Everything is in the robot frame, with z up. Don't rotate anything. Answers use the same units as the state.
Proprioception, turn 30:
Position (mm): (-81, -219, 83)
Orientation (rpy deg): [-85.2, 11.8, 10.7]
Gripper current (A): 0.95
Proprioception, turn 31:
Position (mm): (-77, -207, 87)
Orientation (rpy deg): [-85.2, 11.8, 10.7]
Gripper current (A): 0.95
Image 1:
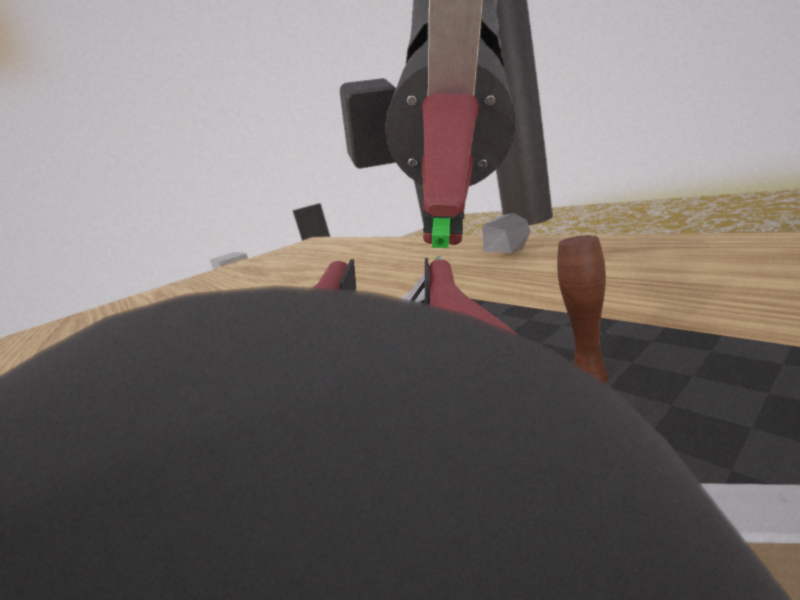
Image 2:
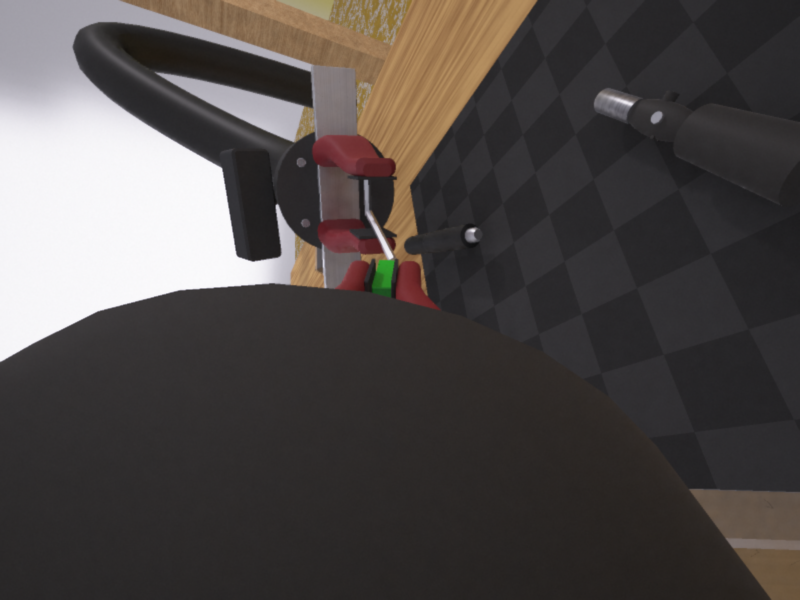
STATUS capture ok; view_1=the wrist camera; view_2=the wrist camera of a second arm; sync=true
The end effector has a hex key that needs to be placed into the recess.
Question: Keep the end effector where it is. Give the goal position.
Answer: (-77, -207, 87)

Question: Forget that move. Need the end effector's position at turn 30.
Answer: (-81, -219, 83)

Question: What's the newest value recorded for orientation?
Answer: [-85.2, 11.8, 10.7]
